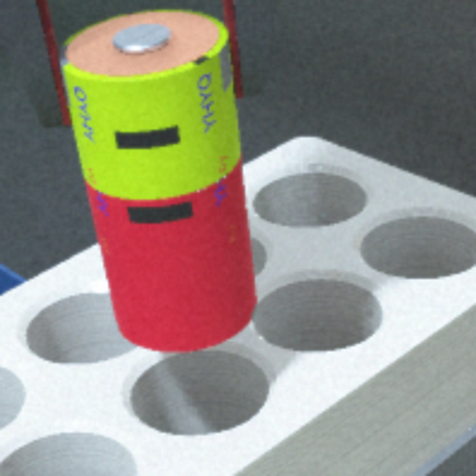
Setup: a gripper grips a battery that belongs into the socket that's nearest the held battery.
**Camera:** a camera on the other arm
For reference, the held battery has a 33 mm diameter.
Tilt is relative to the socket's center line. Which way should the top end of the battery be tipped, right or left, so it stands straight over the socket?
It should be tipped right.
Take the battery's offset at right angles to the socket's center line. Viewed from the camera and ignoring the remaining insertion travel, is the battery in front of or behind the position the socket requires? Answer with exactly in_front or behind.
behind
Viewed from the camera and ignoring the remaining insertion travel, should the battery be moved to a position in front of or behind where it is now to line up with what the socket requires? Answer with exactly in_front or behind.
in_front
